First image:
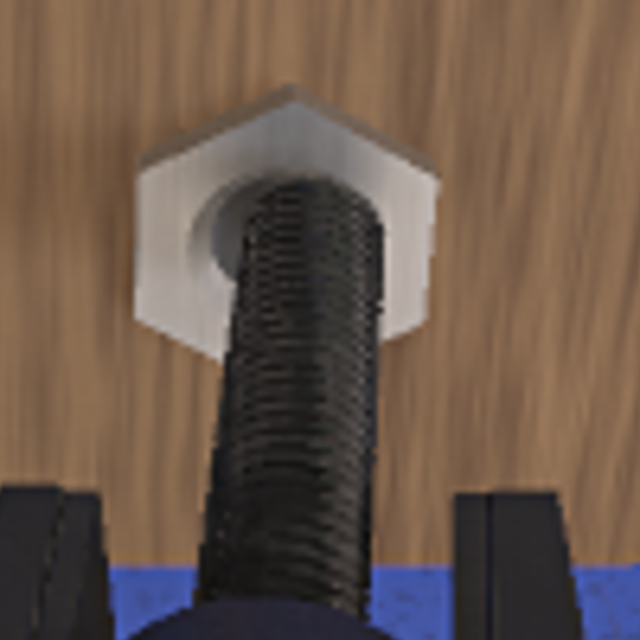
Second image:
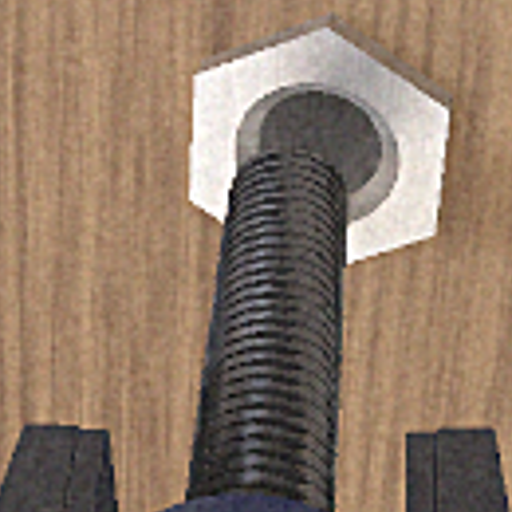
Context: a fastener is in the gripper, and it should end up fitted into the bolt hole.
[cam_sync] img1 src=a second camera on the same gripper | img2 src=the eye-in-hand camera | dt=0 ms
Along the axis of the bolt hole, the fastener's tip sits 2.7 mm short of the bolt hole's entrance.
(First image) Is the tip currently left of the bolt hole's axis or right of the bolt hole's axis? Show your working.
Tip at (314, 235), bolt hole at (284, 250)
Gap along the axis ≈ 2.7 mm
Pushed straight in, it lands at (312, 218)
Its miss has a component of 30.9 px right
Scale that way ≈ 11.88 px/mm
Offset = 30.9 / 11.88 = 2.6 mm
Answer: Right
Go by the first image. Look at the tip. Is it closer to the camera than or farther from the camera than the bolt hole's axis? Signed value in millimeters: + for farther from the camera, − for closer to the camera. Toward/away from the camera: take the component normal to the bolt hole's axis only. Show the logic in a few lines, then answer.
The first image: tip at (314, 235), bolt hole at (284, 250)
The second image: tip at (288, 194), bolt hole at (316, 156)
Let g be the gap along the axis, d the offset away from the first image's camera, and s the offset to the right in the first image
s ≈ 2.6 mm
In the first image it looks -1.0 mm out along the axis: 0.53 g + 0.85 d - 0.01 s = -1.0
In the second image it looks 4.4 mm out along the axis: 0.53 g - 0.8 d + 0.28 s = 4.4
Solving: g = 2.7 mm, d = -2.8 mm
Answer: -2.8
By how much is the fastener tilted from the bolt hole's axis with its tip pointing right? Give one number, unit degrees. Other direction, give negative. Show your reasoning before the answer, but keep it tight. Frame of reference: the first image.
Tip at (314, 235)
30 mm back along its center line: (294, 456)
If it were straight, that would be at (342, 453)
The difference has a component of 48.6 px left
At about 13.88 px/mm, that's 48.6 / 13.88 = 3.5 mm
Its back end leans asin(3.5 / 30) = 7° that way, so its tip points right
Answer: 7
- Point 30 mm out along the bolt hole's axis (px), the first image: (308, 465)
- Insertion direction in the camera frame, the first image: [-0.12, -0.46, 0.88]
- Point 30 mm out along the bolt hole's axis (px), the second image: (262, 335)
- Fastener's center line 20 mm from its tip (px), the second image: (277, 312)
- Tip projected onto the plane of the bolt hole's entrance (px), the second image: (293, 180)
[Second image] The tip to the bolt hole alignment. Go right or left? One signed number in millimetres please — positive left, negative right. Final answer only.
-1.5
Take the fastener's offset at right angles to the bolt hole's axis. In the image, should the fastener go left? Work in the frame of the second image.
No
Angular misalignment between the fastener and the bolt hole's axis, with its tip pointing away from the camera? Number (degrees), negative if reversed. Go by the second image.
2
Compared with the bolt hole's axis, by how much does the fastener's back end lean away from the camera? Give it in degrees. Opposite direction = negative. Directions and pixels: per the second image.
-2
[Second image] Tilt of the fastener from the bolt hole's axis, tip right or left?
Left
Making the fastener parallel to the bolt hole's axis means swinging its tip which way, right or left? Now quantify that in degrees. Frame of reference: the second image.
6 degrees right
